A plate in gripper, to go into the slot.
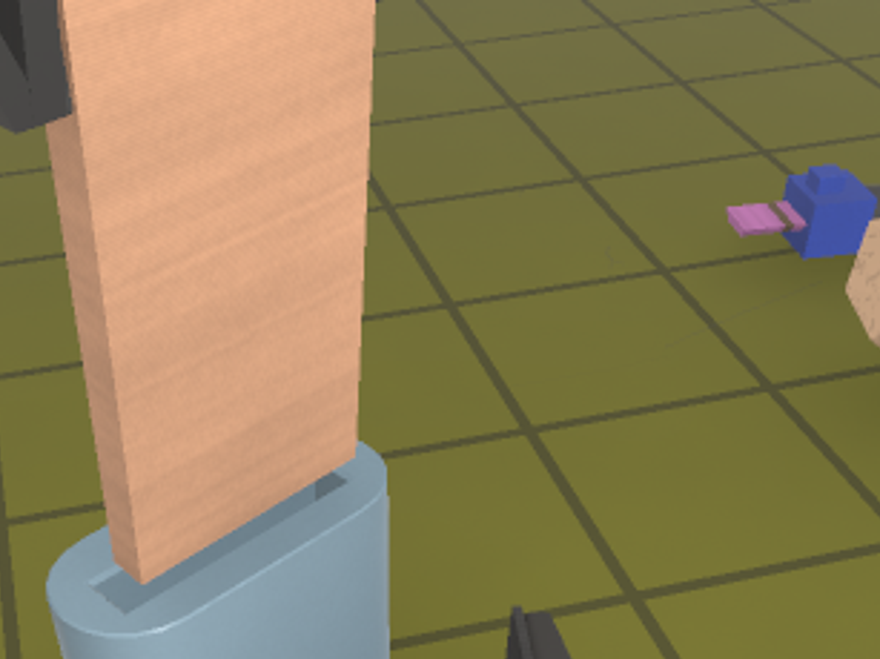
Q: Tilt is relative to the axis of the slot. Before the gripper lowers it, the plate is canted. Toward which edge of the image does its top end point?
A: Right
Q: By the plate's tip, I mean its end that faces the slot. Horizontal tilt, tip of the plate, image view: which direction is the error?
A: Left
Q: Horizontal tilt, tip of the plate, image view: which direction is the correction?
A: Right
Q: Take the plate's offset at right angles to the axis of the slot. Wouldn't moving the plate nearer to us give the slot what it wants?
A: No
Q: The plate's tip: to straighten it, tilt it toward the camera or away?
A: Toward, by 5°.
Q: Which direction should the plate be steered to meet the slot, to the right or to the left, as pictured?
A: It should be steered to the left.
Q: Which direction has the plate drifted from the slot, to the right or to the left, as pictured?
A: It has drifted to the right.
